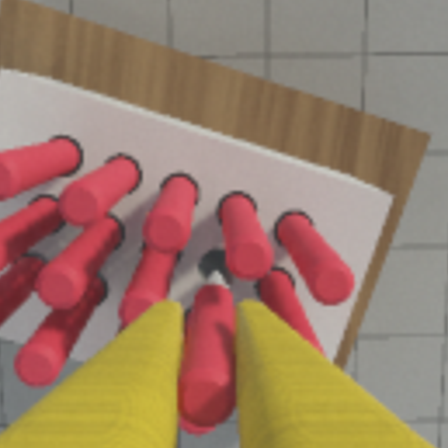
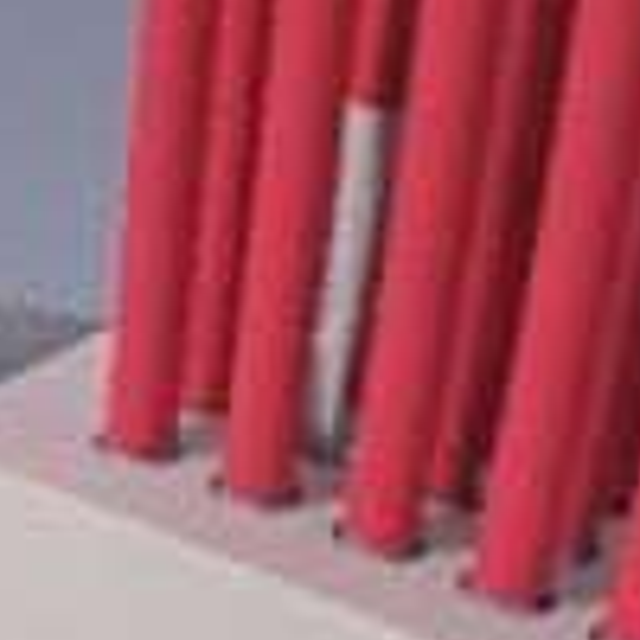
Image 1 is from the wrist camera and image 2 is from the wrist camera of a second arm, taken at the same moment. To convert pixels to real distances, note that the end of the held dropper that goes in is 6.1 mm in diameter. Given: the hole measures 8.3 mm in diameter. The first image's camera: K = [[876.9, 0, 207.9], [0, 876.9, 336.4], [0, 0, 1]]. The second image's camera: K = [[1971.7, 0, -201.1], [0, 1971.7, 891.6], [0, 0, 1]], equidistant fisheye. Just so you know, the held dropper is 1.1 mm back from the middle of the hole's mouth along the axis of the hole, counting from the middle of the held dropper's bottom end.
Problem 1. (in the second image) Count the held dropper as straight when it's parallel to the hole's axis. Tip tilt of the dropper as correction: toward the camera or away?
As correction, the tip should be tilted 2° toward the camera.

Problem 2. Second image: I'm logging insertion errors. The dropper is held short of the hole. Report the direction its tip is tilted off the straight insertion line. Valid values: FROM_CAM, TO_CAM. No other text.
FROM_CAM

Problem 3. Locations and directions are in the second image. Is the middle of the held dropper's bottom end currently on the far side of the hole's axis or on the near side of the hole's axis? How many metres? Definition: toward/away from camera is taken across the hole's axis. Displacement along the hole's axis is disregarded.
Far side, 0.0007 m

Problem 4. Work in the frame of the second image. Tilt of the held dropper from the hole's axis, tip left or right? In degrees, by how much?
Left, 1°

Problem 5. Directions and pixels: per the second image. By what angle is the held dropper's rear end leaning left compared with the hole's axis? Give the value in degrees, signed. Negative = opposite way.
-1
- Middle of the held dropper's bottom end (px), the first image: (216, 273)
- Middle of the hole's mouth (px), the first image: (218, 268)
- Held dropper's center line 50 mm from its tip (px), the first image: (211, 324)
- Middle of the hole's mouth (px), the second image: (319, 447)
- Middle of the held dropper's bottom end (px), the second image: (328, 434)
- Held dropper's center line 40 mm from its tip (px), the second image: (397, 9)
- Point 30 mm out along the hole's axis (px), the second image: (366, 131)
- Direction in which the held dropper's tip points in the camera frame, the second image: [-0.02, 0.75, 0.66]
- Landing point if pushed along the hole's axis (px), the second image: (326, 445)
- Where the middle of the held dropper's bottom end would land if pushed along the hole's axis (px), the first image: (216, 272)

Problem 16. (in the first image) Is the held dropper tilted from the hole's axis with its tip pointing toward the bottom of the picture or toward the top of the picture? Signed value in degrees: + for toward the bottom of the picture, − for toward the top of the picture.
+2

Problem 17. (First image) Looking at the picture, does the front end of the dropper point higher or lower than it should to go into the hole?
lower
